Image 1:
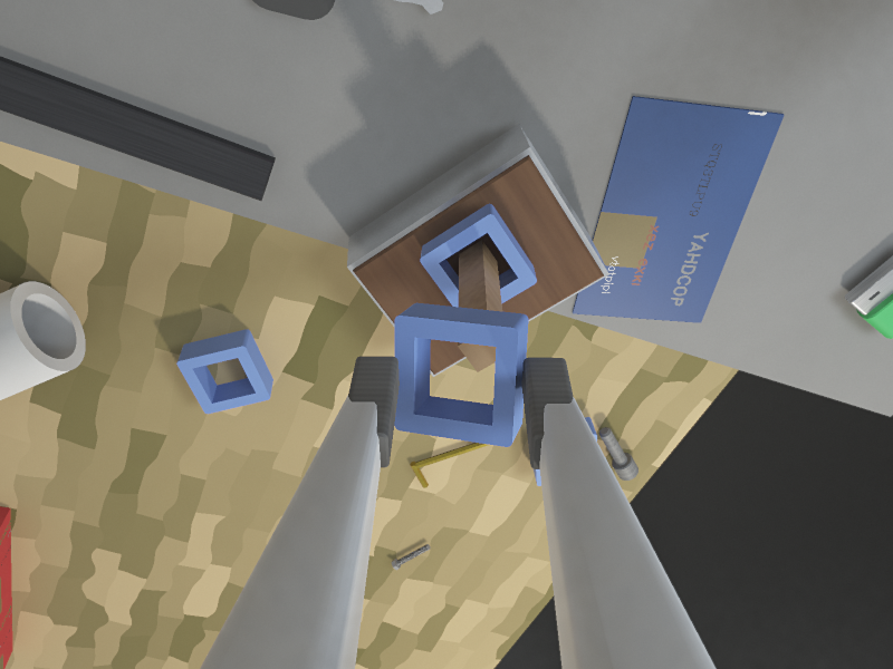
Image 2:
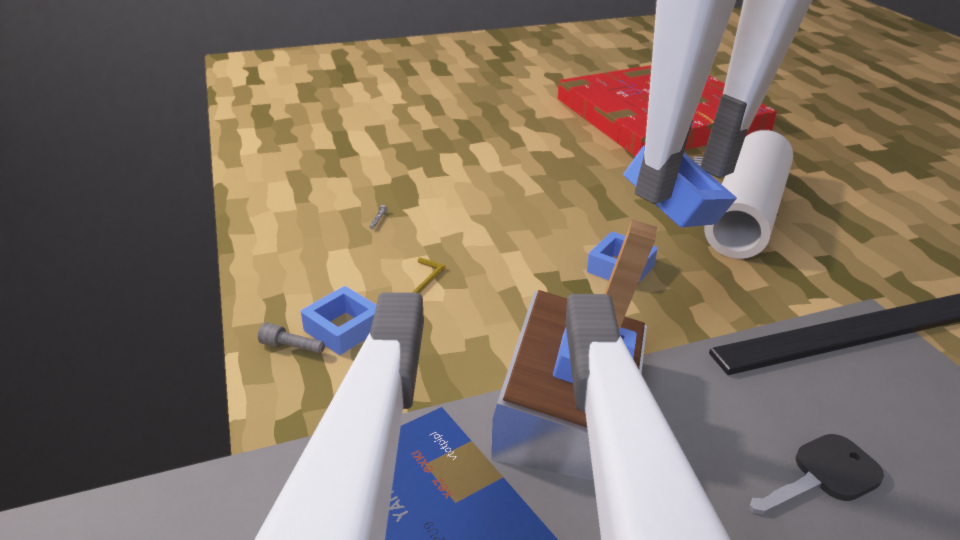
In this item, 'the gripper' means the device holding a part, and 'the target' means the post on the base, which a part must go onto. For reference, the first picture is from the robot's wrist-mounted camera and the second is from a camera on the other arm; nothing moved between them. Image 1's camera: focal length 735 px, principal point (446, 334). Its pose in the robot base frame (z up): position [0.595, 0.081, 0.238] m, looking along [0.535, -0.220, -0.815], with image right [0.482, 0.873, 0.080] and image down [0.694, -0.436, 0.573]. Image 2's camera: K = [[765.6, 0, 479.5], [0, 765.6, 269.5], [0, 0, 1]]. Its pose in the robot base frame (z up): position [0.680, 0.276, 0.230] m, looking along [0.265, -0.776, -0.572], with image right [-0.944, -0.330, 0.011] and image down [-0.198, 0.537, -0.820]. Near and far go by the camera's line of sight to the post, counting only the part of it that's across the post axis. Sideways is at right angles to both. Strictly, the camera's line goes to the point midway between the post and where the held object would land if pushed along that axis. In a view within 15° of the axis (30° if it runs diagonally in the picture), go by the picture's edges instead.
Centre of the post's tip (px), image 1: (482, 350)
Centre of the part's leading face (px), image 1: (467, 364)
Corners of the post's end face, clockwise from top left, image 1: (457, 346), (488, 328), (507, 355), (477, 372)
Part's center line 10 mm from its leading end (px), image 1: (455, 379)
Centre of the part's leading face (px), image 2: (669, 199)
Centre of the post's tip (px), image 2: (643, 229)
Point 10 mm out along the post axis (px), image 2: (652, 205)
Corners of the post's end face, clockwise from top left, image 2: (631, 219), (657, 226), (655, 240), (629, 232)
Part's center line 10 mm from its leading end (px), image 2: (688, 176)
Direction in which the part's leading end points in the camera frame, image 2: [-0.48, 0.73, 0.48]
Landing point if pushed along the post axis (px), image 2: (657, 231)
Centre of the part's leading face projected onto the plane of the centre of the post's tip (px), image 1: (467, 339)
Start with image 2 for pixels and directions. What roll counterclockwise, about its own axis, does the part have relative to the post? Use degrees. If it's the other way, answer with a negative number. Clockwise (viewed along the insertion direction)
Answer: -34
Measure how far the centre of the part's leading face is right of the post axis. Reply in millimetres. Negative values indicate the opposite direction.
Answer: 4.6
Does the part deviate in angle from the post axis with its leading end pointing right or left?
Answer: Left
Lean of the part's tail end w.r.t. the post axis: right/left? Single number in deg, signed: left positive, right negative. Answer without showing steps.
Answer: -15
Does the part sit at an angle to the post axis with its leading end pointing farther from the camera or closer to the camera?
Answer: Closer
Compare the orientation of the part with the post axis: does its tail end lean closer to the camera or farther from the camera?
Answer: Farther
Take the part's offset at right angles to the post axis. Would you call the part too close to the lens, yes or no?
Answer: No
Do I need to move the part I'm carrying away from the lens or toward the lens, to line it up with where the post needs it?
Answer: I need to move it toward the lens.
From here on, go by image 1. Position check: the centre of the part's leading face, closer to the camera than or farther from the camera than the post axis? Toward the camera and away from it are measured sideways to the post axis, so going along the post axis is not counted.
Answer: Closer
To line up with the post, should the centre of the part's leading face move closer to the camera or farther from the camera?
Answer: Farther
